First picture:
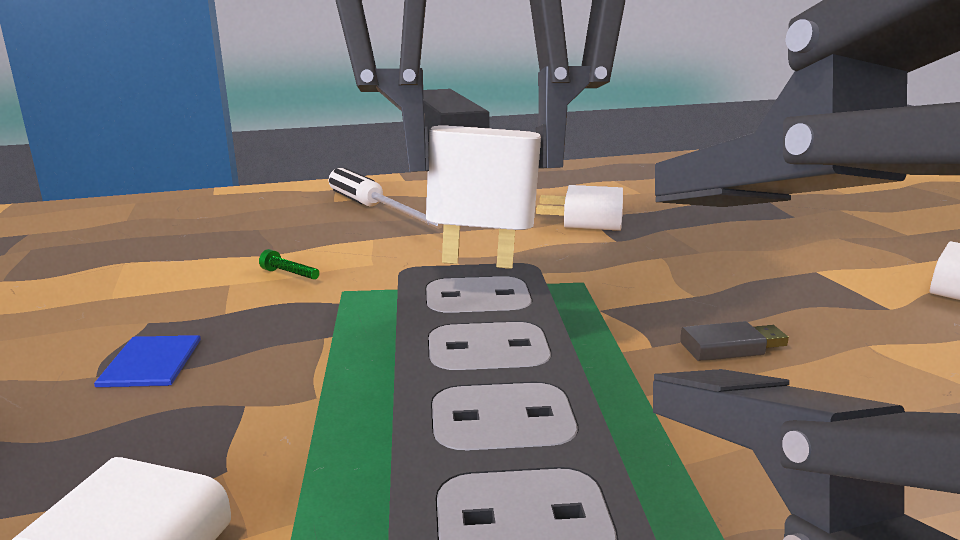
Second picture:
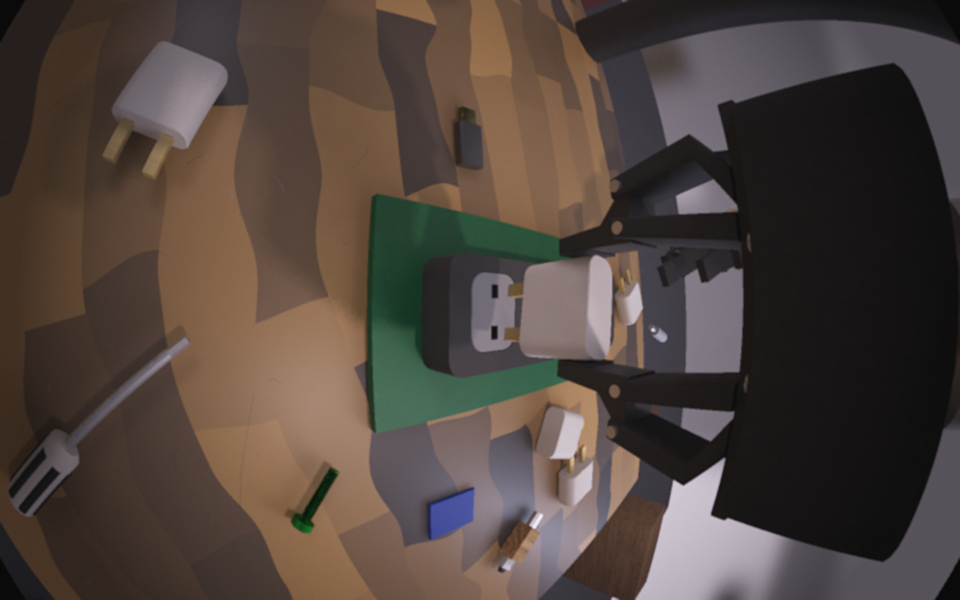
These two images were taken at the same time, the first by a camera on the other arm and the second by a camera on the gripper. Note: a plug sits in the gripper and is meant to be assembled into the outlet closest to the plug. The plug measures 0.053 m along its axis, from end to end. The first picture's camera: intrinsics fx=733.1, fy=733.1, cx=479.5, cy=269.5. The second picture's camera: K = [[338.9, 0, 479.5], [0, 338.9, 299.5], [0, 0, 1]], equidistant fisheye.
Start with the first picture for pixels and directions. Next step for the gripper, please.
Swing the plug's back end 4° left and 5° closer to the camera, pivoting on its tip. Twist it 10° counterclockwise, as seen from its back end. Shift the plug 0.2 cm closer to the camera. Then guide it straight in.
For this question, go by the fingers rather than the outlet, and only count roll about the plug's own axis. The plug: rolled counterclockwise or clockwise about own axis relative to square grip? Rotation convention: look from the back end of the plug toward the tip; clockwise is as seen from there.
clockwise
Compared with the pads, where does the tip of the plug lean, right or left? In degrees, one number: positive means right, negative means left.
-4
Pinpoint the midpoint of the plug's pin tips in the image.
(477, 264)
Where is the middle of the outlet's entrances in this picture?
(477, 293)
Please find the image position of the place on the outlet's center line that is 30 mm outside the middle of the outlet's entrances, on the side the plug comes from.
(477, 223)
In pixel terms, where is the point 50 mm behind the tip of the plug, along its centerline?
(485, 140)
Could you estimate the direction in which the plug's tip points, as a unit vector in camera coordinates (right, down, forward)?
[-0.06, 0.95, 0.31]
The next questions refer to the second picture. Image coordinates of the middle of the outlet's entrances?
(494, 312)
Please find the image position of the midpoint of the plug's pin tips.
(508, 312)
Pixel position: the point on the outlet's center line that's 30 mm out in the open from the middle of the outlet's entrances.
(540, 313)
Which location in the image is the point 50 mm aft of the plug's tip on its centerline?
(593, 307)
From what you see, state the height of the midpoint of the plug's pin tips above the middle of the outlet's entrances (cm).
1.2 cm
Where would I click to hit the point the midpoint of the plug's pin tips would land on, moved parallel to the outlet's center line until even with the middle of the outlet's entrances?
(491, 312)
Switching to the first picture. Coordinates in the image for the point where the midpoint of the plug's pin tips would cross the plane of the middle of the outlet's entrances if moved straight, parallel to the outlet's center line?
(477, 290)
